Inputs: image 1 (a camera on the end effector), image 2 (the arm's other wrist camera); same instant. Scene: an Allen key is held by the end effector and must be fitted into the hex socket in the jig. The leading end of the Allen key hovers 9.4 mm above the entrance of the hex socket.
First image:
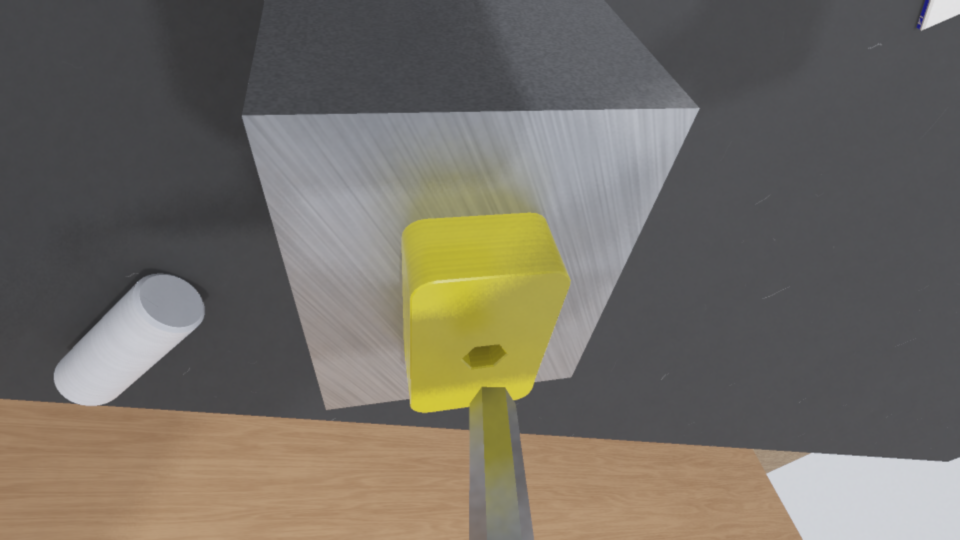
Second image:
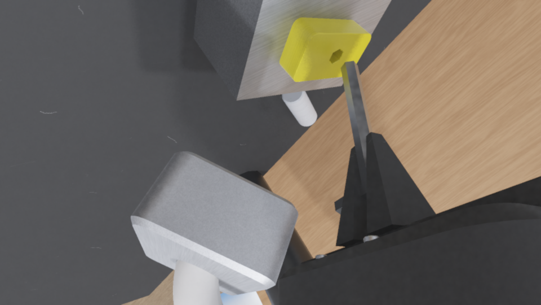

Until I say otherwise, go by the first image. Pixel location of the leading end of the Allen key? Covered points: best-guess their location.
[492, 402]

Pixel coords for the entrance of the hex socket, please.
[484, 357]

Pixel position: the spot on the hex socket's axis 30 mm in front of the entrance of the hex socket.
[519, 503]

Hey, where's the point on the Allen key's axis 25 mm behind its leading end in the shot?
[499, 498]

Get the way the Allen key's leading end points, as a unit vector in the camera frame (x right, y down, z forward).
[-0.02, -0.36, 0.93]

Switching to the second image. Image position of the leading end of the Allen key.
[348, 66]

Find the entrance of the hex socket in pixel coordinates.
[336, 56]

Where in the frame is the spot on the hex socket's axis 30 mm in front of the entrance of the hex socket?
[370, 89]

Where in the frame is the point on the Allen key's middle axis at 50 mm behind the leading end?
[364, 140]

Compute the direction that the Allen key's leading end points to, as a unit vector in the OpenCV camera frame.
[-0.01, -0.87, 0.50]

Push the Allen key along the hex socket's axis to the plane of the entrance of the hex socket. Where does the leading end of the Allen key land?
[338, 56]

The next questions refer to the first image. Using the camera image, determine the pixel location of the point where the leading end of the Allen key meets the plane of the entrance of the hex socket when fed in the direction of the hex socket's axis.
[483, 362]

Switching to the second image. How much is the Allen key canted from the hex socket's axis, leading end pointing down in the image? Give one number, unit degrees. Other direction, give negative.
-22.9

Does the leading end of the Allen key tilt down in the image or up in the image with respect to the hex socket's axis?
up

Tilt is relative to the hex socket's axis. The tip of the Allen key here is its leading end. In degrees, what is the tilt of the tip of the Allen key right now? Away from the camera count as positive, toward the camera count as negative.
+19.7°

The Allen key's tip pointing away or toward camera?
away

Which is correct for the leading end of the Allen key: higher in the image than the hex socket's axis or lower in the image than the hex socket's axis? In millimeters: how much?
higher, 1 mm

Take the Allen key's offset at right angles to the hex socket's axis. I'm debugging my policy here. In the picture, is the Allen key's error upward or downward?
Upward

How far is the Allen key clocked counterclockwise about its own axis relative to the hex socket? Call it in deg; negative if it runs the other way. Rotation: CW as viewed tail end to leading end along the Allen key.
1.2

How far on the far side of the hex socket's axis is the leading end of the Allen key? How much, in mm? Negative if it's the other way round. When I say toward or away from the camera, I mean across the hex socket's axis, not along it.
2

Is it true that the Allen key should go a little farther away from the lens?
No
